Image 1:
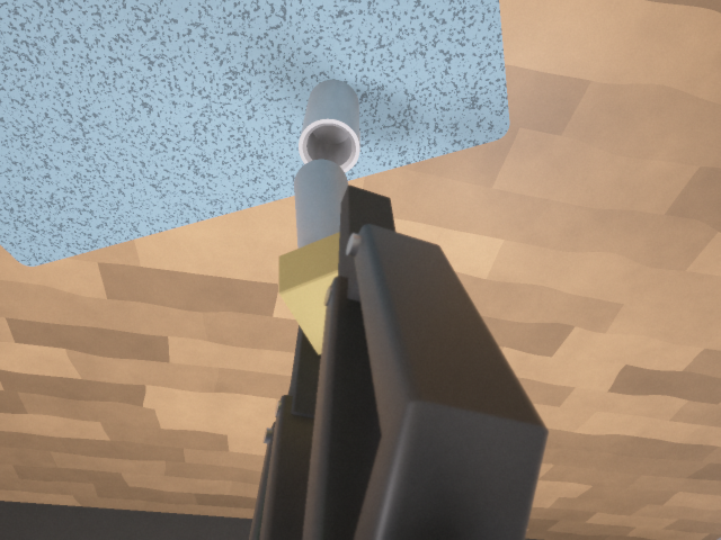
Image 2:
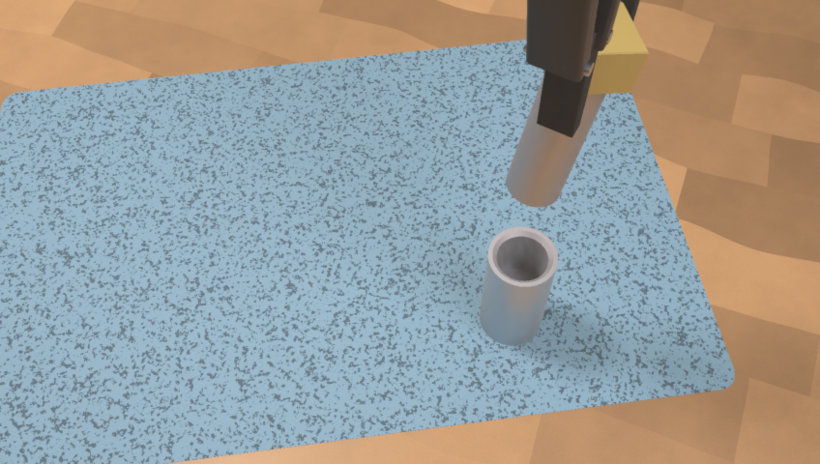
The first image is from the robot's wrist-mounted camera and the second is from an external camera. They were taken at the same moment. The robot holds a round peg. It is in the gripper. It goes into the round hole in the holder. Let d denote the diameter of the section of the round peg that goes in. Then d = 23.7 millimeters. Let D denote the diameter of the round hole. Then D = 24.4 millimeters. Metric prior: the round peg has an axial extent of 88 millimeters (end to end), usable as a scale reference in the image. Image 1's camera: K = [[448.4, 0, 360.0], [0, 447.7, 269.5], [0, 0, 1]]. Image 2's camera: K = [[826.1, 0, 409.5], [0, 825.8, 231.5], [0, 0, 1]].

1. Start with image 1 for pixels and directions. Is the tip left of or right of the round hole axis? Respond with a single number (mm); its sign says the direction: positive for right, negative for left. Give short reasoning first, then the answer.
Tip at (320, 183), round hole at (329, 148)
Gap along the axis ≈ 46.5 mm
Pushed straight in, it lands at (325, 139)
Its miss has a component of 4.5 px left
Scale that way ≈ 1.9 px/mm
Offset = 4.5 / 1.9 = 2.4 mm
=> -2.4

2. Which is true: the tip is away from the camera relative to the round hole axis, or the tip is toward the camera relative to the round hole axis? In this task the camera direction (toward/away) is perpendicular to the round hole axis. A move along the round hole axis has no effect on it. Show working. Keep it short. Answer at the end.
Image 1: tip at (320, 183), round hole at (329, 148)
Image 2: tip at (532, 187), round hole at (522, 256)
Let g be the gap along the axis, d the offset away from image 1's camera, and s the offset to the right in image 1
s ≈ -2.3 mm
In image 1 it looks 15.1 mm out along the axis: 0.43 g + 0.9 d + 0.01 s = 15.1
In image 2 it looks 29.0 mm out along the axis: 0.53 g - 0.85 d - 0.05 s = 29.0
Solving: g = 46.1 mm, d = -5.2 mm
=> Toward

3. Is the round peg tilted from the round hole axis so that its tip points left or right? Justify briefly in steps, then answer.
Tip at (320, 183)
50 mm back along its center line: (331, 241)
If it were straight, that would be at (312, 251)
The difference has a component of 17.3 px right
At about 2.81 px/mm, that's 17.3 / 2.81 = 6.2 mm
Its rear end leans asin(6.2 / 50) = 7° that way, so its tip points left
=> Left

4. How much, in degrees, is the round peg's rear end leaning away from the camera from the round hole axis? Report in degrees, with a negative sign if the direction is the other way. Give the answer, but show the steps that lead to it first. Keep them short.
Tip at (320, 183)
50 mm back along its center line: (331, 241)
If it were straight, that would be at (312, 251)
The difference has a component of 11.1 px toward the camera
At about 2.22 px/mm, that's 11.1 / 2.22 = 5.0 mm
Its rear end leans asin(5.0 / 50) = 6° that way, so its tip points away from the camera
=> -6
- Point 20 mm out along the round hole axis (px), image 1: (327, 166)
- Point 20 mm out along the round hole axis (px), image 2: (527, 233)
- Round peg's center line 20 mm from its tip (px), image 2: (544, 157)
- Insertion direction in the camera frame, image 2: [0.01, 0.54, 0.84]
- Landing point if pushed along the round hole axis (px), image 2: (520, 245)
